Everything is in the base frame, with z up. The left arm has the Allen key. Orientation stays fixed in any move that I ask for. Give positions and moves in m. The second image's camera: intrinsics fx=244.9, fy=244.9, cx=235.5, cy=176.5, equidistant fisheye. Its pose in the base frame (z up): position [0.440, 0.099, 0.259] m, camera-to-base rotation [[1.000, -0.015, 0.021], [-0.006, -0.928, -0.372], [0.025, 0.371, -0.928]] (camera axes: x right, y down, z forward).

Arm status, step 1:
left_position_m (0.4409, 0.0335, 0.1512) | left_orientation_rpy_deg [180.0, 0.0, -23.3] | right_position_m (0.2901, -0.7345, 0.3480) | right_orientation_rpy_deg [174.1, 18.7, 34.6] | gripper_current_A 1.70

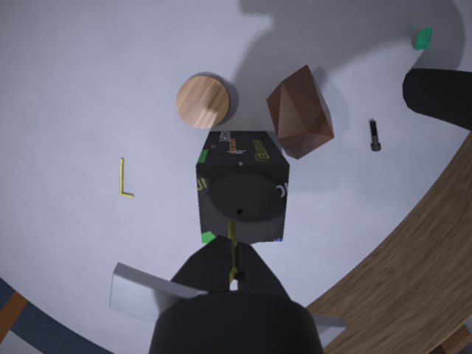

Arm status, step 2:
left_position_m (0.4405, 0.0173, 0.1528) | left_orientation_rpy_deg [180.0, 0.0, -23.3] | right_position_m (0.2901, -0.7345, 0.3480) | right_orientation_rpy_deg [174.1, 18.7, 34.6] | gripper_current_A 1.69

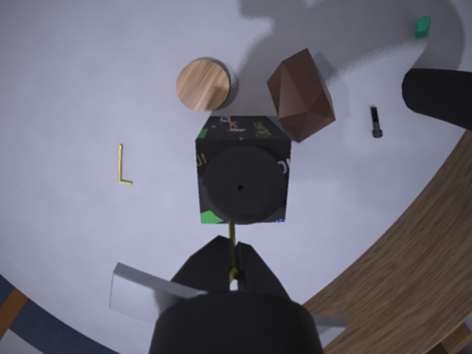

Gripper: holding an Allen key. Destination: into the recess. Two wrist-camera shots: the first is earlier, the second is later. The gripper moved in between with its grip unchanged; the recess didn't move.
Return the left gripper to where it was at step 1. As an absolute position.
(0.4409, 0.0335, 0.1512)
